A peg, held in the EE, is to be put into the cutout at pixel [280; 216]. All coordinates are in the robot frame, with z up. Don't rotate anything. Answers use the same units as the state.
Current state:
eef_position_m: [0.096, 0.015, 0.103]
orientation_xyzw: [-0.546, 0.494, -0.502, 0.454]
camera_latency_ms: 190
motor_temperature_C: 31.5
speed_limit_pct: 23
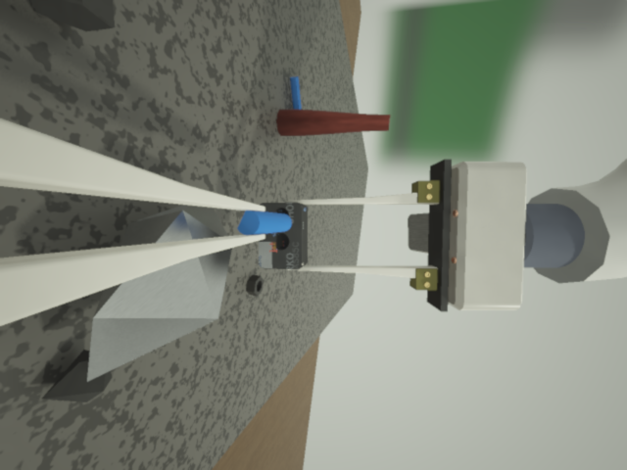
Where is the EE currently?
[0.096, 0.015, 0.103]
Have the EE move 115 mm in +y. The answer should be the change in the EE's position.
[0.000, 0.115, 0.000]
